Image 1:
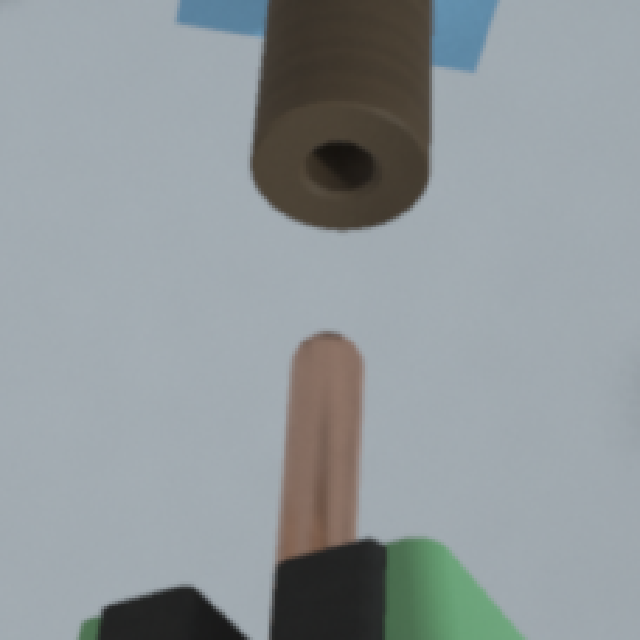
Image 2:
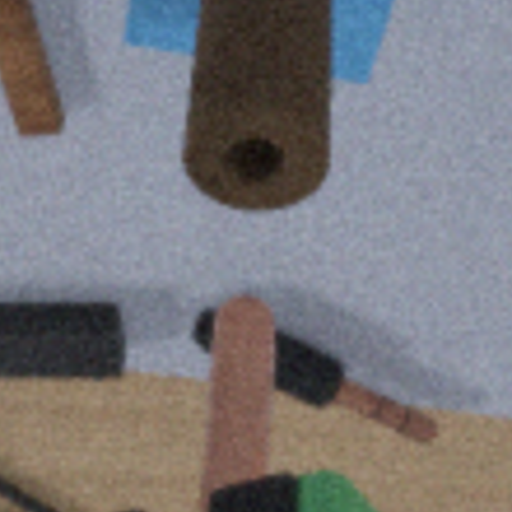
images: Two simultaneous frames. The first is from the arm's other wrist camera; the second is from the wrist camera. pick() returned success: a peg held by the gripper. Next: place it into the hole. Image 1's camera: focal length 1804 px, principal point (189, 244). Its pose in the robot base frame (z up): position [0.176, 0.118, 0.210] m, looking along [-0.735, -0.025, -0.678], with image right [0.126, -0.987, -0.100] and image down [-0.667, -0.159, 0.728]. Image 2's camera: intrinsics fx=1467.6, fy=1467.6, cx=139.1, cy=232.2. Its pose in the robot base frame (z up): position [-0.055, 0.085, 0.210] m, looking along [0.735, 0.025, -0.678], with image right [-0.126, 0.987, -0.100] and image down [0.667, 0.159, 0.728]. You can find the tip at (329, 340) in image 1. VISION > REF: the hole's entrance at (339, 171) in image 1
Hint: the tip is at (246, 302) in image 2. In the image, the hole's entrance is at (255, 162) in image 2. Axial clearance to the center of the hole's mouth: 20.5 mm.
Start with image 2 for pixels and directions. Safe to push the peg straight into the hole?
Yes. It's lined up and straight, so slide it straight in.
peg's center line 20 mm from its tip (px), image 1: (316, 539)
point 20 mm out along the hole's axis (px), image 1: (329, 336)
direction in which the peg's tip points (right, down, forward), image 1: [0.10, -0.73, 0.68]
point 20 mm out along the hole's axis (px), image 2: (246, 297)
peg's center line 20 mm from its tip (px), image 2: (235, 463)
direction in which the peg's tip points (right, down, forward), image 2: [0.10, -0.73, 0.68]
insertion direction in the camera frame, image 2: [0.10, -0.73, 0.68]
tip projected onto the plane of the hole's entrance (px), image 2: (255, 163)
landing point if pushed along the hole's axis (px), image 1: (339, 170)
